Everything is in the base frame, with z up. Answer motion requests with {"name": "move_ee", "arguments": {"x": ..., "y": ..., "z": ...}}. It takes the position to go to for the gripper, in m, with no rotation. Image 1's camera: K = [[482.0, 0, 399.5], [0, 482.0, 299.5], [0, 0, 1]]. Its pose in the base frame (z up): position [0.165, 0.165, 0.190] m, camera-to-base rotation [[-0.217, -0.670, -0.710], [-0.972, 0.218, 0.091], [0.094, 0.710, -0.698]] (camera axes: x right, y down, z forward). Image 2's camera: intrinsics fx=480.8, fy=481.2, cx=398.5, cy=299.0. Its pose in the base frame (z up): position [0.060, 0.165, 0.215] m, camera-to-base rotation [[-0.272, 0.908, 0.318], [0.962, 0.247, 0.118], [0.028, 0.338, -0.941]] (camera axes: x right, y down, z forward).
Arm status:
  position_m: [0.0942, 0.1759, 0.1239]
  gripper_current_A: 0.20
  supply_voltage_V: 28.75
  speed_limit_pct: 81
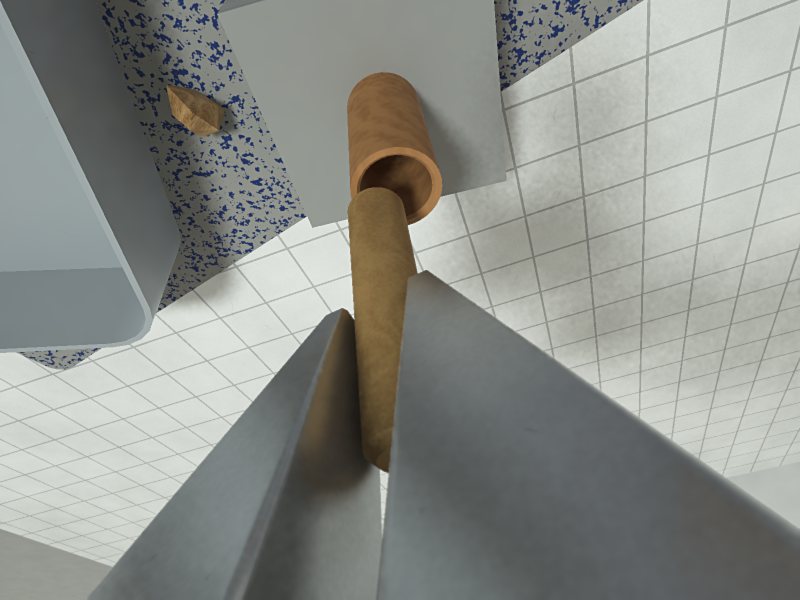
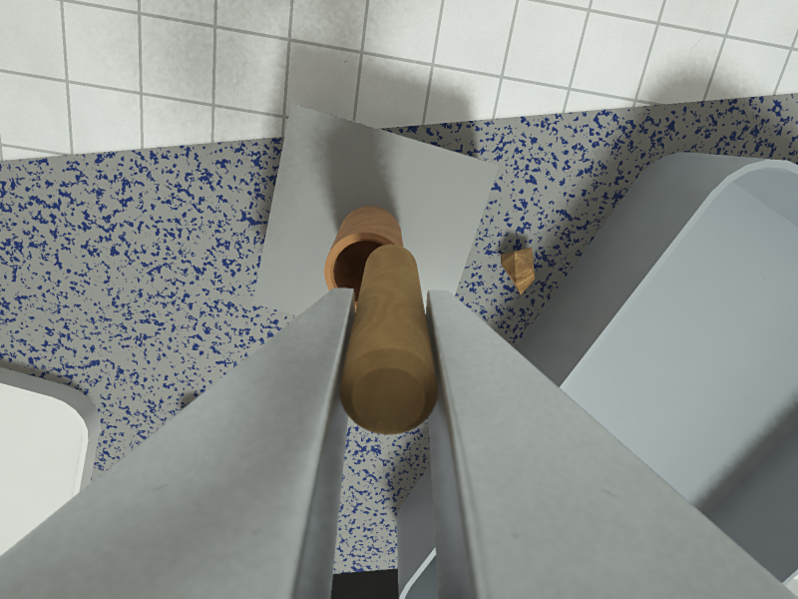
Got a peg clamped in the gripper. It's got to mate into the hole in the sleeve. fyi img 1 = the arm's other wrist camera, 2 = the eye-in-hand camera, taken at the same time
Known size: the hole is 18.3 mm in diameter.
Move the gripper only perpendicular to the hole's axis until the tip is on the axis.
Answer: {"name": "move_ee", "arguments": {"x": 0.0976, "y": 0.1695, "z": 0.1239}}
